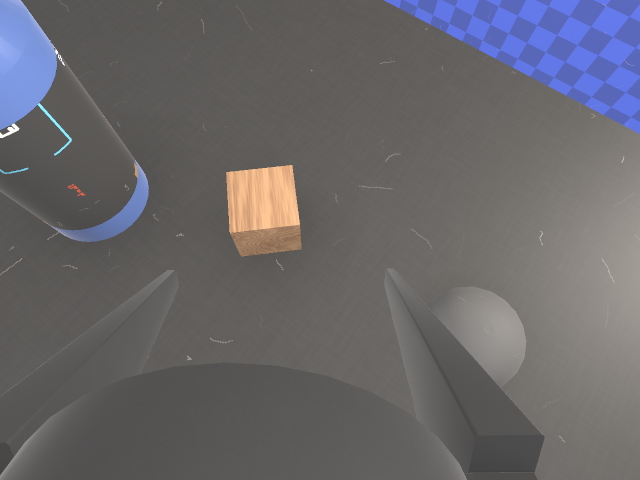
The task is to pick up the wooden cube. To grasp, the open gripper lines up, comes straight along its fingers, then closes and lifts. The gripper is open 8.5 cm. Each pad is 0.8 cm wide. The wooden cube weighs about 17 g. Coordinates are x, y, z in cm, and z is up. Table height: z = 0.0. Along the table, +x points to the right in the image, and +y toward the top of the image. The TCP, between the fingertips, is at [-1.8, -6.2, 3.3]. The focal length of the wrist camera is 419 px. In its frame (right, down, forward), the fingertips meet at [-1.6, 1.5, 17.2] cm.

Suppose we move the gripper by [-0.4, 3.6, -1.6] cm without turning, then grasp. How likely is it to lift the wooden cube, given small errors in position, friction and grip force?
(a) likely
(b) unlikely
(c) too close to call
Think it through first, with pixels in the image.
Open fingertips: [189, 214] and [367, 213]
Their height above the table: 1.7 cm
Way in: clear.
The fingers overlap it by 2.1 cm from their tips.
Width at the pads: 3.1 cm
Once gripped, the pads press on it head-on.
Weight: about 17 g
Center of mass: [265, 212]
The pads can hold that.
Answer: a
